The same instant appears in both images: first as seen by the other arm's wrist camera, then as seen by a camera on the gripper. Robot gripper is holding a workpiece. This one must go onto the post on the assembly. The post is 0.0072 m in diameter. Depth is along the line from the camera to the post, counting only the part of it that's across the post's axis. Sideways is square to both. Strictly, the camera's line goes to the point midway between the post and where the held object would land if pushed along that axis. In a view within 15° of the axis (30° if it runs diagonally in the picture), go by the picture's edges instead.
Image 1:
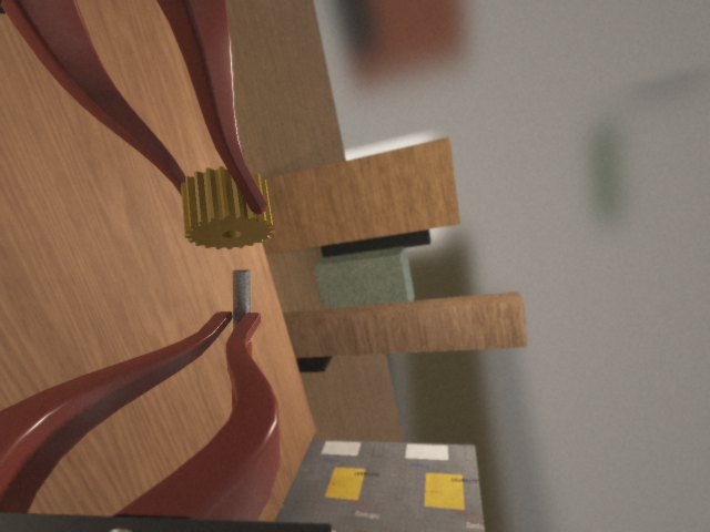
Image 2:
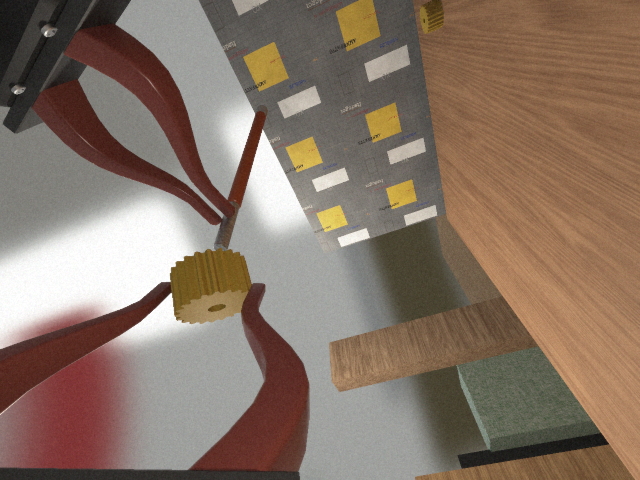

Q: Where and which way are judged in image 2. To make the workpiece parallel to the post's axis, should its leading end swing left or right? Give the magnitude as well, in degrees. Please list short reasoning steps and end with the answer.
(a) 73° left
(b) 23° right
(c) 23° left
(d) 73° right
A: Leading end at x=209, y=268
20 mm back along its center line: x=216, y=307
If it were straight, that would be at x=196, y=308
The difference has a component of 19.2 px right
At about 2.43 px/mm, that's 19.2 / 2.43 = 7.9 mm
Its rear end leans asin(7.9 / 20) = 23° that way, so its leading end points left
=> b
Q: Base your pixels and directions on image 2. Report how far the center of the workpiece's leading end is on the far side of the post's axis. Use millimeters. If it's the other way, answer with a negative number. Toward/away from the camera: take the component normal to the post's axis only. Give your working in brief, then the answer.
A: Image 2: leading end at x=209, y=268, post at x=220, y=248
Image 1: leading end at x=232, y=234, post at x=241, y=269
Let g be the gap along the axis, d the offset away from image 2's camera, and s the offset to the right in image 2
s ≈ -2.1 mm
In image 2 it looks 10.0 mm out along the axis: 0.84 g + 0.54 d = 10.0
In image 1 it looks -3.7 mm across the axis (right is positive): 0.99 d - 0.17 s = -3.7
Solving: g = 14.5 mm, d = -4.1 mm
=> -4.1
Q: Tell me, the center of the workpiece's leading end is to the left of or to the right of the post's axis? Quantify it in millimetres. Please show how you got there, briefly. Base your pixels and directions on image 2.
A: Leading end at x=209, y=268, post at x=220, y=248
Gap along the axis ≈ 14.5 mm
Pushed straight on, it lands at x=217, y=243
Its miss has a component of 4.4 px left
Scale that way ≈ 2.09 px/mm
Offset = 4.4 / 2.09 = 2.1 mm
=> Left, 2.1 mm
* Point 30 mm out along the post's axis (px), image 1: x=241, y=196
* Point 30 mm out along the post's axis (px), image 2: x=203, y=303
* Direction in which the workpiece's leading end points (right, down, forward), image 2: [-0.34, -0.82, 0.47]
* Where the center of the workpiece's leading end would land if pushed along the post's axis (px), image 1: x=232, y=270
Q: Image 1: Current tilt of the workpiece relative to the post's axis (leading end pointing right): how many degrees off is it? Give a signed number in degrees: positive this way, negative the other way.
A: 6
